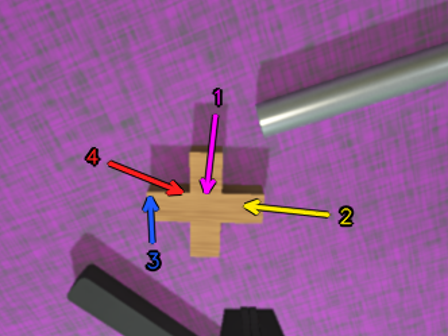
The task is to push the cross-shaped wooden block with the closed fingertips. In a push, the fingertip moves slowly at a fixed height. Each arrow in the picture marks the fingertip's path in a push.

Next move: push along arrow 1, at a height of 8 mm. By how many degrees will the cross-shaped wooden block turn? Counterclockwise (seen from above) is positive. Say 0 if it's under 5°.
0
